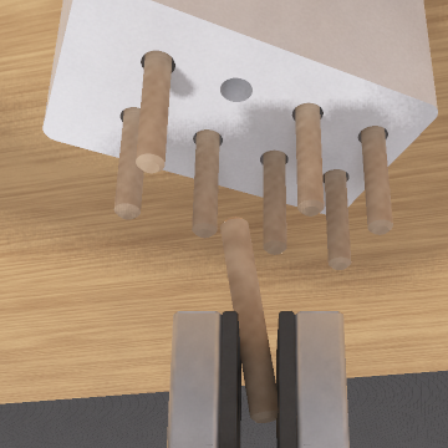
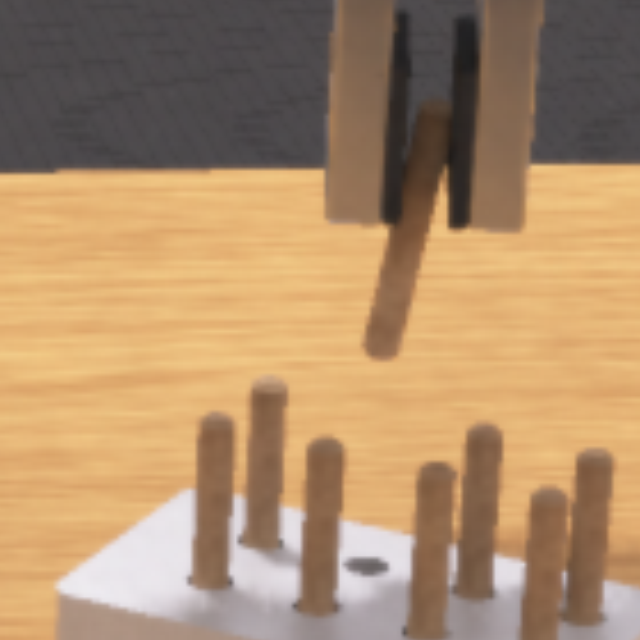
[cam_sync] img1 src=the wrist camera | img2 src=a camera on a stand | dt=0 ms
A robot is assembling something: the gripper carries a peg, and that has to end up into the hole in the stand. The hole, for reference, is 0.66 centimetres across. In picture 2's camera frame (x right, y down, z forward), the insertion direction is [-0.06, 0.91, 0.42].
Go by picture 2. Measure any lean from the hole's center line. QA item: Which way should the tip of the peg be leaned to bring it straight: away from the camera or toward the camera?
The tip should be leaned 3° toward the camera.
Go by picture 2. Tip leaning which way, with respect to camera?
Away from the camera.
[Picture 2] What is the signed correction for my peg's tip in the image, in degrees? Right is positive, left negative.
9°
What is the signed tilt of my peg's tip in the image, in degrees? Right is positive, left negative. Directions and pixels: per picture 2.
-9°
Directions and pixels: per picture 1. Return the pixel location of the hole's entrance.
(236, 90)
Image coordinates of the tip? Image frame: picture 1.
(233, 221)
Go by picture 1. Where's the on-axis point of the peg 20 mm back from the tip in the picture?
(250, 322)
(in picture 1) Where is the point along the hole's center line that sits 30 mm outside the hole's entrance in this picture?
(234, 215)
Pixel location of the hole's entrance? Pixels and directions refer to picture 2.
(366, 566)
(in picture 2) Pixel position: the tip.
(379, 355)
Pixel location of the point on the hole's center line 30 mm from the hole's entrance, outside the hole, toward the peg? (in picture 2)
(378, 365)
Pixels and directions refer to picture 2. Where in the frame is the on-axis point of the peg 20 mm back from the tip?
(411, 223)
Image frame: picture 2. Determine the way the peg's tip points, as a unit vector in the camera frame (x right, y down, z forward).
[-0.22, 0.86, 0.47]
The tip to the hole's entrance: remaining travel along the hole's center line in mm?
31 mm
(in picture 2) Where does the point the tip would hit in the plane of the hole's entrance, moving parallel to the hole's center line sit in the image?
(366, 565)
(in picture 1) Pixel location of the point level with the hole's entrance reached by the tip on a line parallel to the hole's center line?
(236, 89)
